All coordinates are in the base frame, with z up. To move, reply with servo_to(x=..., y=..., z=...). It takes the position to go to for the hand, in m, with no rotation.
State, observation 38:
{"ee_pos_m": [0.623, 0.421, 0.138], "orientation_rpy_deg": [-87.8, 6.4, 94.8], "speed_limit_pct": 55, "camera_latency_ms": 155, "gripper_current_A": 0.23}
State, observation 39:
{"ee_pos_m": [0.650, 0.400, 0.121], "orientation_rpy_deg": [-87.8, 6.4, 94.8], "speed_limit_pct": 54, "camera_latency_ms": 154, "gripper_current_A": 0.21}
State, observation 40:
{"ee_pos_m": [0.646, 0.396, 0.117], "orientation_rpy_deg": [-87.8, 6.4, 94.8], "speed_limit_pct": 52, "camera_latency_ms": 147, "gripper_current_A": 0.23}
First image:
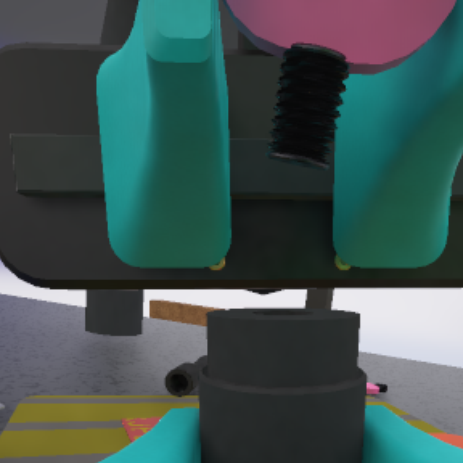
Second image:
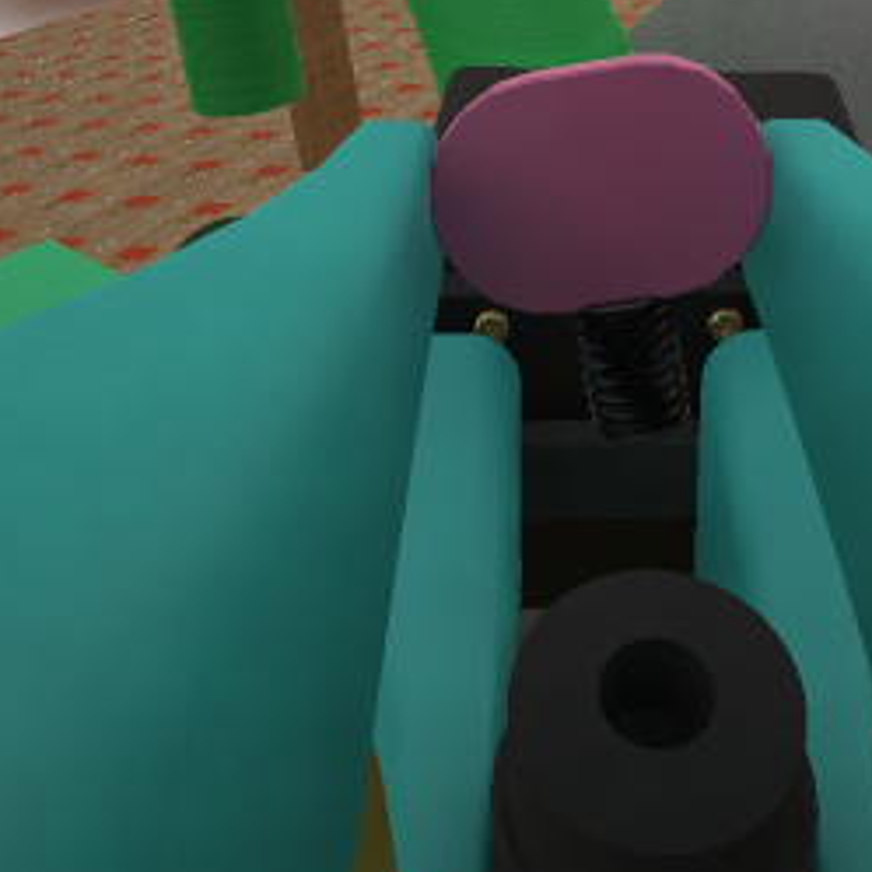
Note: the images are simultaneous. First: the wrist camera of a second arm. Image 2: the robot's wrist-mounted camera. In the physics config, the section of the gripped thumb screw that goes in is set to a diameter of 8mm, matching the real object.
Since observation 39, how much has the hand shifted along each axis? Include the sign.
[-0.004, -0.004, -0.004]
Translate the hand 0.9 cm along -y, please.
servo_to(x=0.646, y=0.387, z=0.117)
